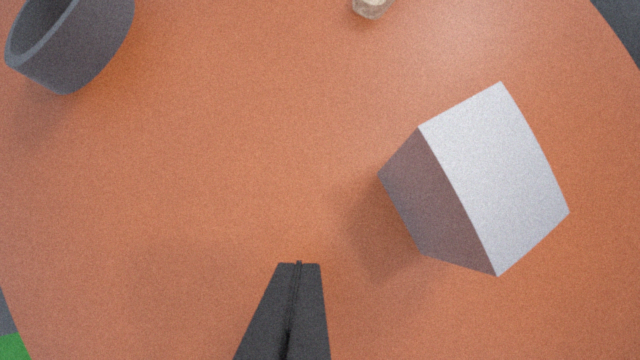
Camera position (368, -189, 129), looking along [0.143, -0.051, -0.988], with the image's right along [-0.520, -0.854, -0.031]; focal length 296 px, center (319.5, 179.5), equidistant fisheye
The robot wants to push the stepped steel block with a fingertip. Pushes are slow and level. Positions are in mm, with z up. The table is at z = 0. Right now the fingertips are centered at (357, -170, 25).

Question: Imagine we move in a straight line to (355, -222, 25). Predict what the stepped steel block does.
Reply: It slides along with almost no turn.
